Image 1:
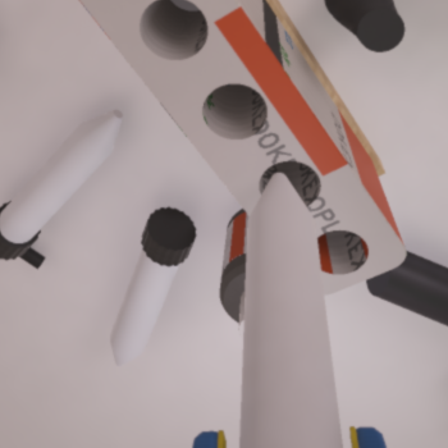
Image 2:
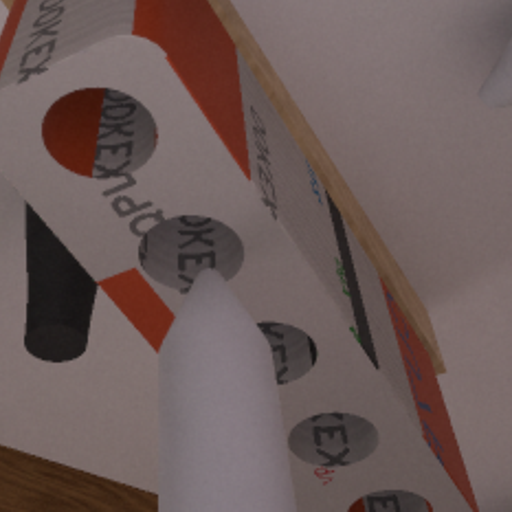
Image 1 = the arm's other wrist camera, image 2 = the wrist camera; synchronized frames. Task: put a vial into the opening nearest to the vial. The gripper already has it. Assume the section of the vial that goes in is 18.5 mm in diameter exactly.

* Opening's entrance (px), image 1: [289, 186]
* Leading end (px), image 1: [279, 178]
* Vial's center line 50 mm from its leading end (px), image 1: [287, 368]
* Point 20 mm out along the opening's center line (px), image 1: [295, 240]
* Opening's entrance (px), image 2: [191, 254]
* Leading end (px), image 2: [208, 278]
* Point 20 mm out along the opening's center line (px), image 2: [192, 355]
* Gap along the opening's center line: 1 mm
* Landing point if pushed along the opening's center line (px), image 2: [208, 271]
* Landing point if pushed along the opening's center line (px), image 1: [278, 175]
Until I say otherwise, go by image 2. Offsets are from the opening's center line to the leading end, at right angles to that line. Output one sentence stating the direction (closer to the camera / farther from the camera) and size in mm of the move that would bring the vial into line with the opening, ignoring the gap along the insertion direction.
Move it 5 mm closer to the camera.
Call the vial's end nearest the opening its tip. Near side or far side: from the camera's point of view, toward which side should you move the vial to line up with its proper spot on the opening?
Near side
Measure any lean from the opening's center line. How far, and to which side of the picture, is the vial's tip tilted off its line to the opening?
2° to the left
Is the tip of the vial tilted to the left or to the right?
The tip is tilted to the left.
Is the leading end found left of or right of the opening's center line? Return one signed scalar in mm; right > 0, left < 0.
3
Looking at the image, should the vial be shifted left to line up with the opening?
Yes
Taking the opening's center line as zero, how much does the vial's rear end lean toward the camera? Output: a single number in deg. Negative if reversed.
4
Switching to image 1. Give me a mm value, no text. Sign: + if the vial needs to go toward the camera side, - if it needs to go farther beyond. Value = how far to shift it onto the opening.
-5
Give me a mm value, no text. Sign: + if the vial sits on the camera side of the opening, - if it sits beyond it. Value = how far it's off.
5
